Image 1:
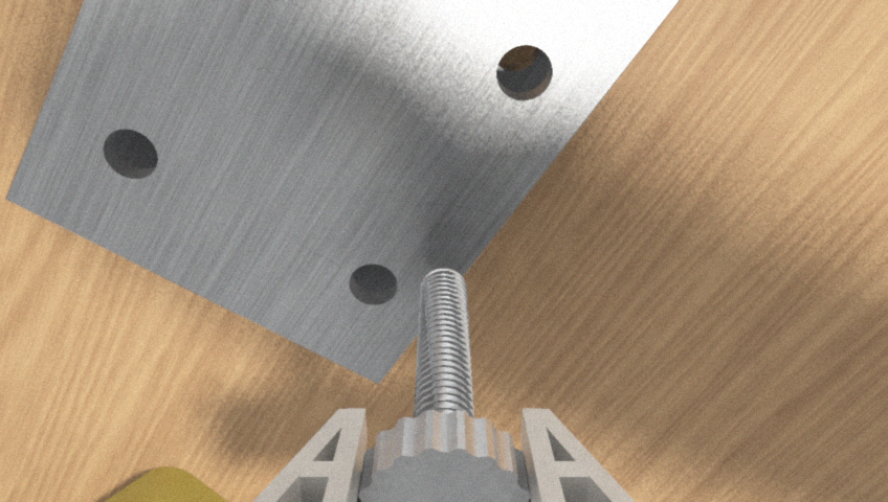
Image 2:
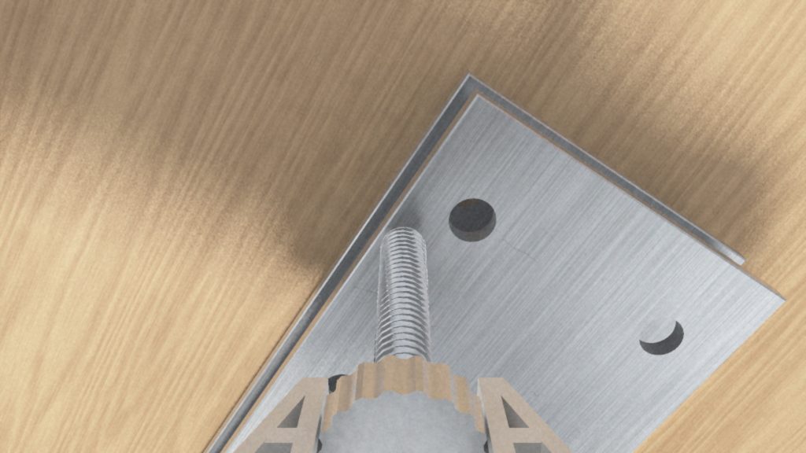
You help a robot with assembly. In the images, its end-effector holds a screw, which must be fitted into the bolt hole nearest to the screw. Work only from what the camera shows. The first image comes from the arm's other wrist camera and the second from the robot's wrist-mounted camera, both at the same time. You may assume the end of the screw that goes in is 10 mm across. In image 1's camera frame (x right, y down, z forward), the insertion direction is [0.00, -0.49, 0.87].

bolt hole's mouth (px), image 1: (373,284)
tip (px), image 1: (443,287)
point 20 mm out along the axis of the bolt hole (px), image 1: (364,338)
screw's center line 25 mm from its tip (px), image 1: (443,355)
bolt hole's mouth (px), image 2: (472,220)
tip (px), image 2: (403,245)
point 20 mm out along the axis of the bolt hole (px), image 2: (481,260)
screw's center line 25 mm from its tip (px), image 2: (403,308)
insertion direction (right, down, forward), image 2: [0.00, -0.41, 0.91]
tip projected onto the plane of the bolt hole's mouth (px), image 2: (403,233)
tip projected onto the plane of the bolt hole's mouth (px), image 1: (443,272)
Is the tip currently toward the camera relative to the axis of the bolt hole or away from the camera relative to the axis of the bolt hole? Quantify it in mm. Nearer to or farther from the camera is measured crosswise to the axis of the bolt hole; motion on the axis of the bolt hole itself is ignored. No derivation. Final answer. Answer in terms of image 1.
5 mm toward
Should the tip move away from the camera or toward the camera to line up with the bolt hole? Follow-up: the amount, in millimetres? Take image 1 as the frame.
5 mm away
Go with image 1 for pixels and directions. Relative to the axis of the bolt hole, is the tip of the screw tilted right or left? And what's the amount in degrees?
0.1 degrees right
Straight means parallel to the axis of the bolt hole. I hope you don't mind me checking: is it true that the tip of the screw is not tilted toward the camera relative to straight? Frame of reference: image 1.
Yes
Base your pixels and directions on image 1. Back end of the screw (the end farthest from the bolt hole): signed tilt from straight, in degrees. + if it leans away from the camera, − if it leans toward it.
-2.5°
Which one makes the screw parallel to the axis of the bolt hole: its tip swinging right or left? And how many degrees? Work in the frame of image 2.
0.4 degrees left
